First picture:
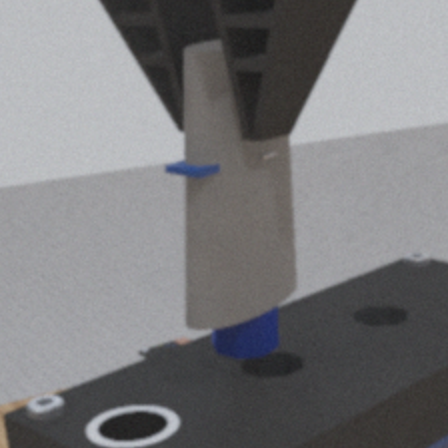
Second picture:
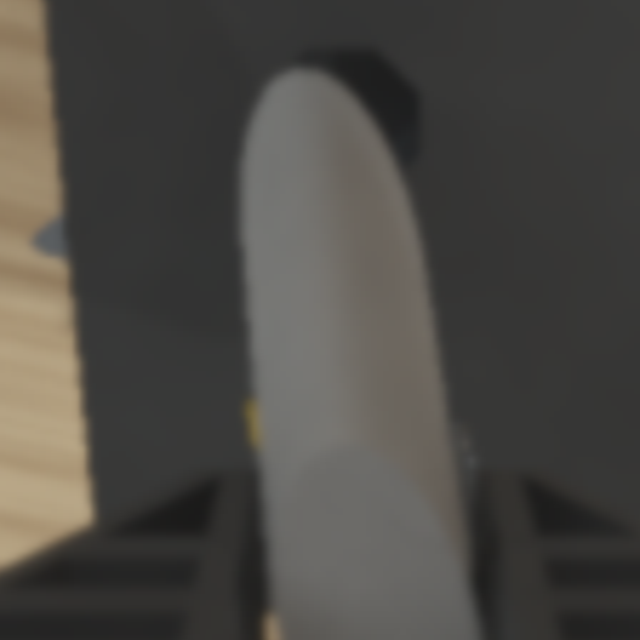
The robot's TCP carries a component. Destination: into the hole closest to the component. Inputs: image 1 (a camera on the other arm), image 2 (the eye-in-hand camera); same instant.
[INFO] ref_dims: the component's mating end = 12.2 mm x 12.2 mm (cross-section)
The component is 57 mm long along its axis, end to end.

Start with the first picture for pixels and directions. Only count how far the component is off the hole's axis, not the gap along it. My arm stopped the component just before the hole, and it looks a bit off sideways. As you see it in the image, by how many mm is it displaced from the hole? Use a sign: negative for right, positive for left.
+5.0 mm
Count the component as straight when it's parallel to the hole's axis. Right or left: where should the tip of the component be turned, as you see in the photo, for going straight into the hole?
right
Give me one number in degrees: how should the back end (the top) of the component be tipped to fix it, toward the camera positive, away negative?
-1.6°
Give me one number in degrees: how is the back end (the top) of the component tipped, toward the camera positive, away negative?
+1.6°
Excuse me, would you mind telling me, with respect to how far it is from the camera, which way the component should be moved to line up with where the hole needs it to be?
Farther from the camera
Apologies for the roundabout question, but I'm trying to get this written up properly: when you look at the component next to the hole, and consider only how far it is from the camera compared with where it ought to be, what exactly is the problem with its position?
It's too close to the camera
